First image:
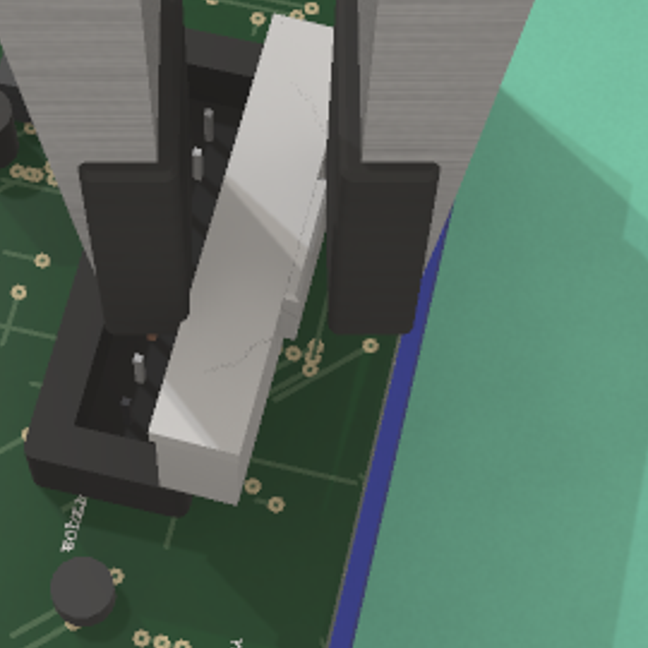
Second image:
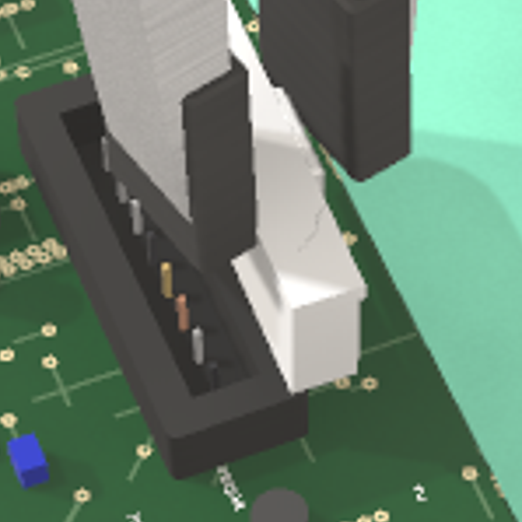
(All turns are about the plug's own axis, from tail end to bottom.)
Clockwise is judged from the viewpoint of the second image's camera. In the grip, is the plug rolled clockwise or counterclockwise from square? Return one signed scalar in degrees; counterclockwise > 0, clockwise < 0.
-14.7
